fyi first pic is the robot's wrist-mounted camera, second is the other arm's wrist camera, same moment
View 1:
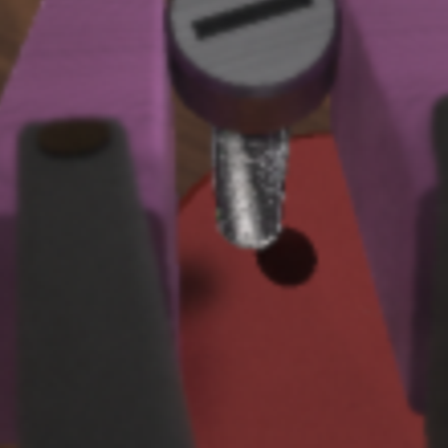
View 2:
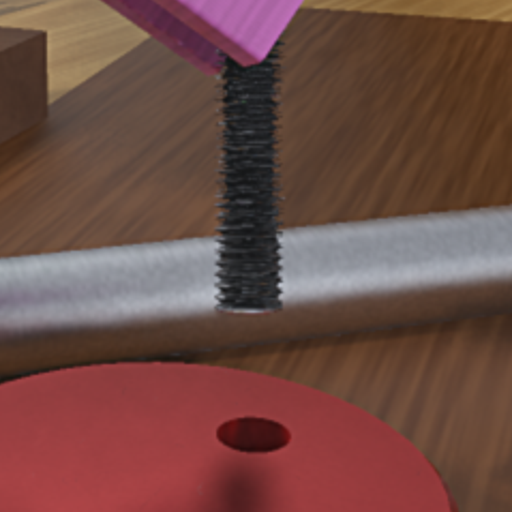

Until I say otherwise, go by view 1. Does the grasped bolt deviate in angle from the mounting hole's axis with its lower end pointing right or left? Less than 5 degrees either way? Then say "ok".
right

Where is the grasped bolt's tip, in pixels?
[249, 218]

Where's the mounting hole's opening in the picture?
[286, 256]

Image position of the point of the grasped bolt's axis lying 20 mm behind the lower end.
[250, 145]

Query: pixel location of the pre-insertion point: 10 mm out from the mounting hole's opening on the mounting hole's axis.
[312, 228]

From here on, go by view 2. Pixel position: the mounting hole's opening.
[253, 434]

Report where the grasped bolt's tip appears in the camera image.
[248, 310]

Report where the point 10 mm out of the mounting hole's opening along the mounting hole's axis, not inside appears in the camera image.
[257, 353]

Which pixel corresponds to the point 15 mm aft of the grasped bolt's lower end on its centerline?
[249, 175]

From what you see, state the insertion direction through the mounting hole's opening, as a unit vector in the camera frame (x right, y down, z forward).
[0.01, 0.89, 0.46]

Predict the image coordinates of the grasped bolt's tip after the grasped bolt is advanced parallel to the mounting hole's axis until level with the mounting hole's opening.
[244, 399]

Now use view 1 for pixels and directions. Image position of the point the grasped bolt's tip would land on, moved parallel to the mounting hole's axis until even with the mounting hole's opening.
[223, 252]
